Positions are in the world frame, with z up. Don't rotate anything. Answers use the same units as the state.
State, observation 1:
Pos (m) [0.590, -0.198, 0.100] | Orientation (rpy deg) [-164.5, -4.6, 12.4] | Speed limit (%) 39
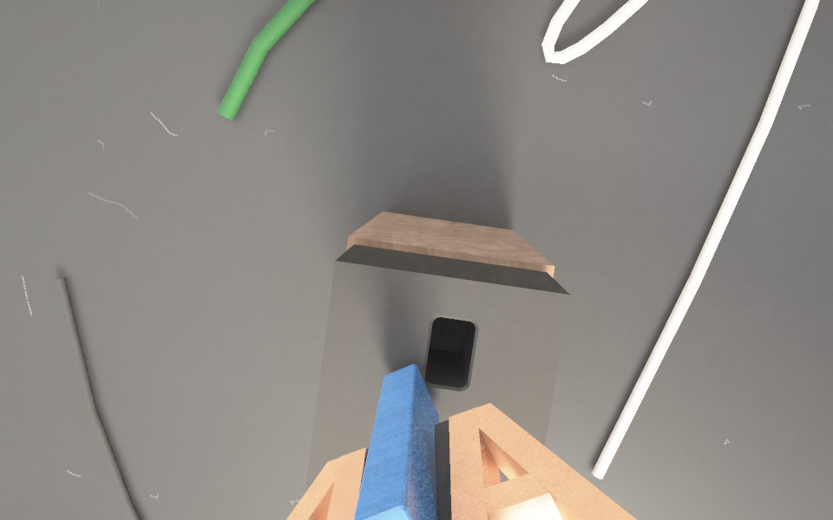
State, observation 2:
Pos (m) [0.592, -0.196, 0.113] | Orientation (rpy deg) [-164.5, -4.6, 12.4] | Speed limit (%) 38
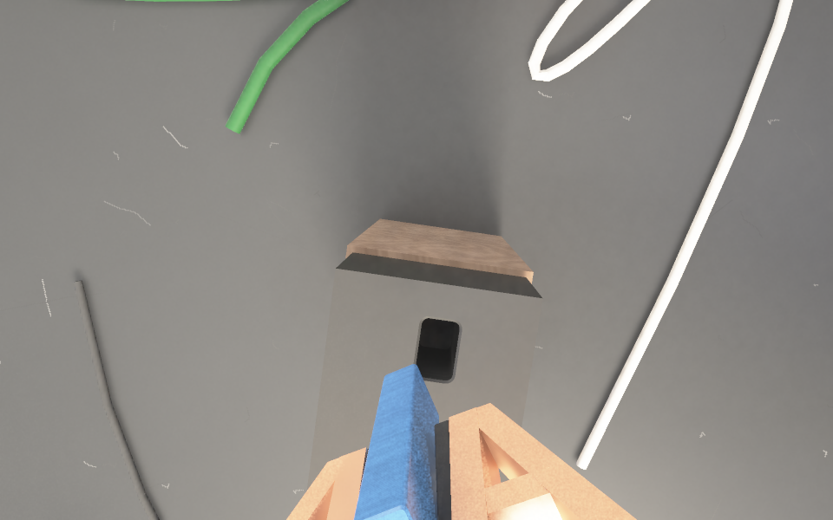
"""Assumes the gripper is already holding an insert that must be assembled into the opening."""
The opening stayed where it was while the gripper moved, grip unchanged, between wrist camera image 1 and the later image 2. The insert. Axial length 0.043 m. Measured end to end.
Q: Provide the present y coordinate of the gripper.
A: -0.196 m
